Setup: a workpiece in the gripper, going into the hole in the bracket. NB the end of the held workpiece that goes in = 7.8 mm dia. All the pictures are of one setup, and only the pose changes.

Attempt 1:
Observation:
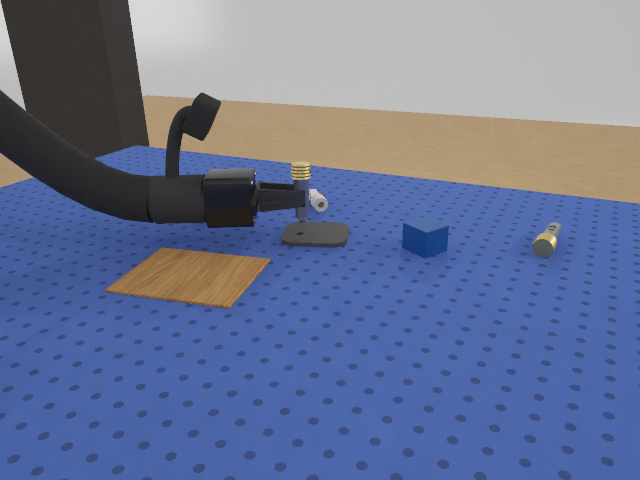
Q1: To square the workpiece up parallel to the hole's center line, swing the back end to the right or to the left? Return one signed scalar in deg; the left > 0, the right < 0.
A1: +0.5
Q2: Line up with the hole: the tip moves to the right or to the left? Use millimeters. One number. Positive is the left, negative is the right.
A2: +3
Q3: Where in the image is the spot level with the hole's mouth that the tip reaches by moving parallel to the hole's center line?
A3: [302, 232]

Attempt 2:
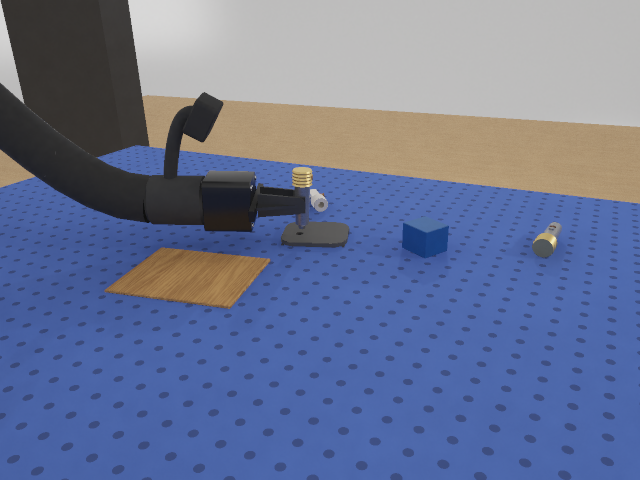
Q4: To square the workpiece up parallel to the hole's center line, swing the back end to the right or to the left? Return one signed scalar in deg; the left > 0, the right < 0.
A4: +2.1
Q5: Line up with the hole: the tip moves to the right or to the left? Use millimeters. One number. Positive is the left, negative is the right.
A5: +3
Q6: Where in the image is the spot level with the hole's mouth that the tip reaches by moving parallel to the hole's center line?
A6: [302, 237]
